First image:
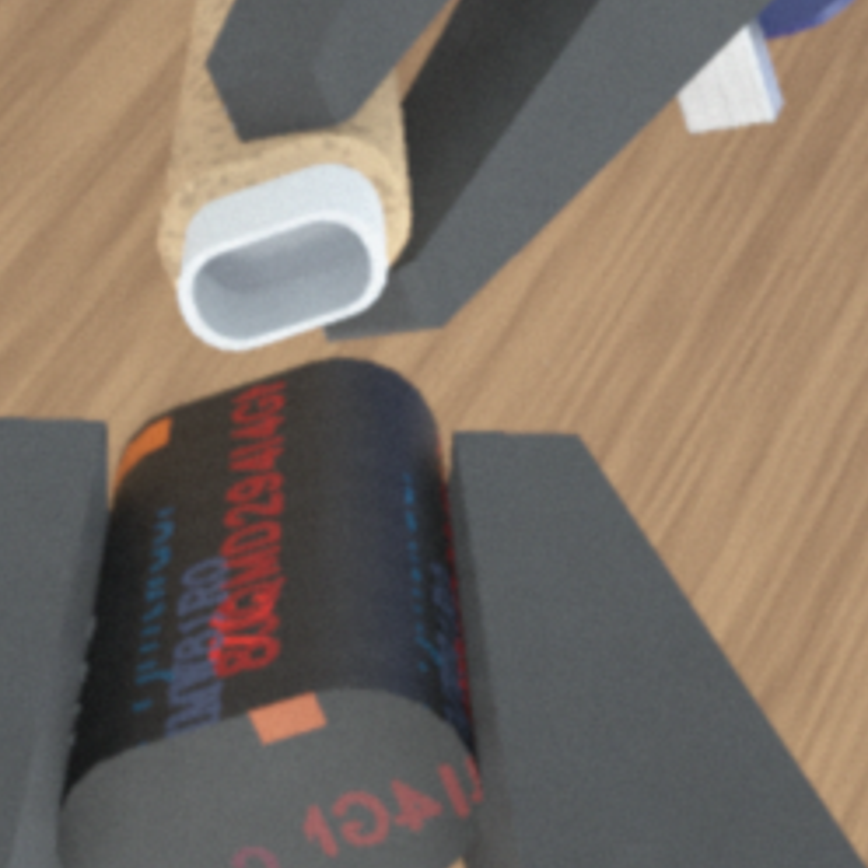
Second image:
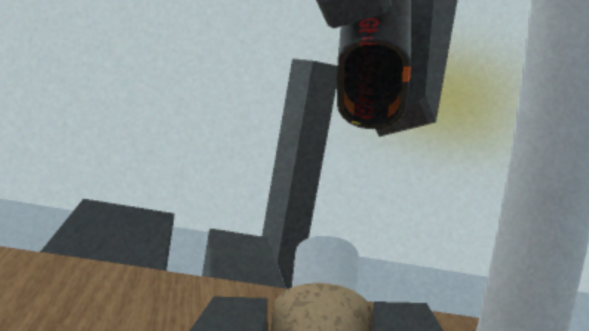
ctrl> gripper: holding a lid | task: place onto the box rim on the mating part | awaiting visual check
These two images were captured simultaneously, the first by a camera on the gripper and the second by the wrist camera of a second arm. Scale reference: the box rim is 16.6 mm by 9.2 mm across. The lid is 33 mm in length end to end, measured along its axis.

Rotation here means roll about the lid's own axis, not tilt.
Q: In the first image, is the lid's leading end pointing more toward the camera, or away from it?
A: Away

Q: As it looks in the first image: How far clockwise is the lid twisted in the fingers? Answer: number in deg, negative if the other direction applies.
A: -22

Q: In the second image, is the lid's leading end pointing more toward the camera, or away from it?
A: Toward

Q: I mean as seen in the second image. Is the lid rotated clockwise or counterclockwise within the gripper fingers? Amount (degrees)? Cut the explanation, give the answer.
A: 22 degrees clockwise

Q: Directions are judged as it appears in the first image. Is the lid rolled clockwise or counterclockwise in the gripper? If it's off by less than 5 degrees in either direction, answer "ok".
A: Counterclockwise
